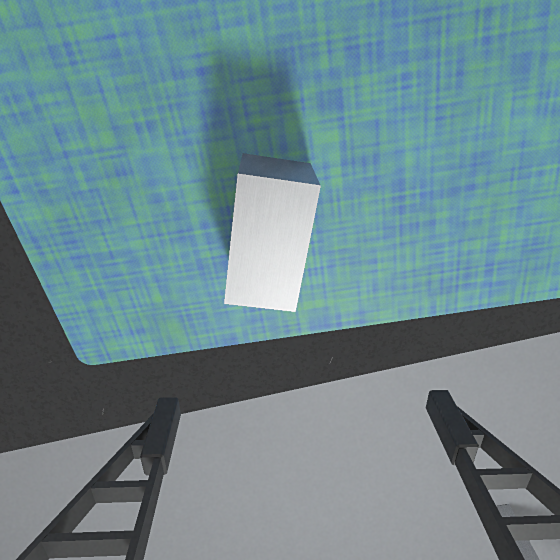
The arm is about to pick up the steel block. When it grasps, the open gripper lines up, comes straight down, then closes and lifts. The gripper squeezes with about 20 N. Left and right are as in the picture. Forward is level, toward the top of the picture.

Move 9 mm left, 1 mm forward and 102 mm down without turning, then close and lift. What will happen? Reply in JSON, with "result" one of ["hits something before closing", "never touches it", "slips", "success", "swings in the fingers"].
{"result": "never touches it"}

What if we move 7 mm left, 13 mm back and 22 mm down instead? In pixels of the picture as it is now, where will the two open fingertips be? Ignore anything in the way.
[176, 387] and [382, 382]

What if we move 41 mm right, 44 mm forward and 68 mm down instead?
[299, 199] and [485, 196]

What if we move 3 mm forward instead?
[178, 398] and [428, 391]

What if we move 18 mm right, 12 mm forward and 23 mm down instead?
[240, 330] and [460, 325]
